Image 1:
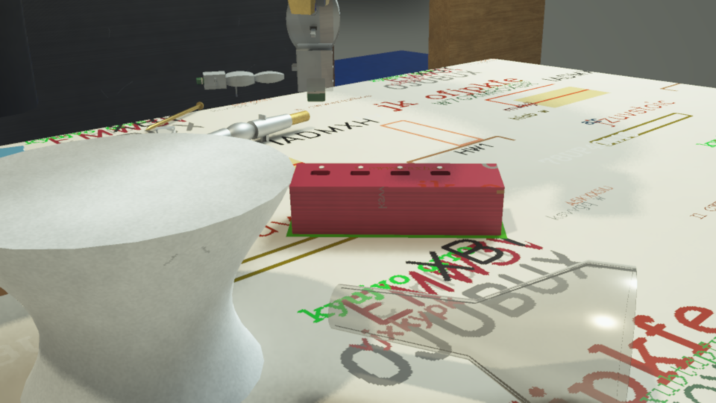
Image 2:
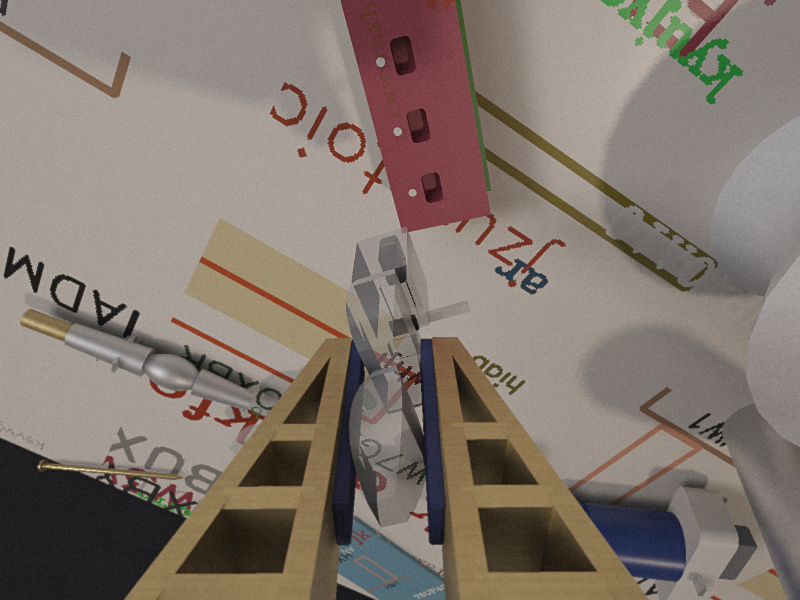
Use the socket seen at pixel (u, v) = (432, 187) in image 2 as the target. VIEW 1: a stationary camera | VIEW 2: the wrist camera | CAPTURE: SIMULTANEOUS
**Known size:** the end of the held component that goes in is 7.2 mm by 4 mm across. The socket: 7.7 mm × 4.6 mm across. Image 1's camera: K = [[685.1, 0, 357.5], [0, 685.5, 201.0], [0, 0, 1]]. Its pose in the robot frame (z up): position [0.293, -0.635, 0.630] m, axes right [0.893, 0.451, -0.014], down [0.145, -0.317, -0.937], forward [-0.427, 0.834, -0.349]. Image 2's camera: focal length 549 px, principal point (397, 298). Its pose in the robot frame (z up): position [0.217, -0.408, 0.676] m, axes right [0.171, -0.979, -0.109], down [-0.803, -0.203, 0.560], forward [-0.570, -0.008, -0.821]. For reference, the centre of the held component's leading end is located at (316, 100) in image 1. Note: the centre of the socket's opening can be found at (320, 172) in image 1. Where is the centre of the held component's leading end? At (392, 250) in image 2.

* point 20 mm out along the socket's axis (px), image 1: (318, 124)
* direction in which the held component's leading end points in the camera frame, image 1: [0.01, 0.89, 0.45]
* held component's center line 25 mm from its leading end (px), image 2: (391, 316)
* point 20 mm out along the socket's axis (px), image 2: (435, 222)
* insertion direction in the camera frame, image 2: [0.02, -0.55, 0.84]
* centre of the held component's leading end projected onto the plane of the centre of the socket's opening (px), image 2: (396, 201)
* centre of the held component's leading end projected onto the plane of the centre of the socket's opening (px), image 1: (319, 163)
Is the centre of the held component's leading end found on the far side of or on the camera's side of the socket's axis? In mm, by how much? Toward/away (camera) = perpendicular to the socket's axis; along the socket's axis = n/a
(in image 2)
3.4 mm to the far side
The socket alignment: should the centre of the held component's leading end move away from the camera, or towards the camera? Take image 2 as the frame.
towards
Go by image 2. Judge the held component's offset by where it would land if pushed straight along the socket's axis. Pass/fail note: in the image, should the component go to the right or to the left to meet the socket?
To the right
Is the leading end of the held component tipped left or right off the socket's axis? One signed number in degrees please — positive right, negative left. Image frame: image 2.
-1
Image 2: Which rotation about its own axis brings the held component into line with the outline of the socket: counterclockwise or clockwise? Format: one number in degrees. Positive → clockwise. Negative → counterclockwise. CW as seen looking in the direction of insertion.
5
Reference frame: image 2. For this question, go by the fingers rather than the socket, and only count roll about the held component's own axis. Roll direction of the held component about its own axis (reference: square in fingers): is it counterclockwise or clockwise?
counterclockwise
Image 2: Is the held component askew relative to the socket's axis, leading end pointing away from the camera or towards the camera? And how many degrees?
1° away
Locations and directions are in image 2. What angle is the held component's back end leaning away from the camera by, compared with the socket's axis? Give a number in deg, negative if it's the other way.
-1
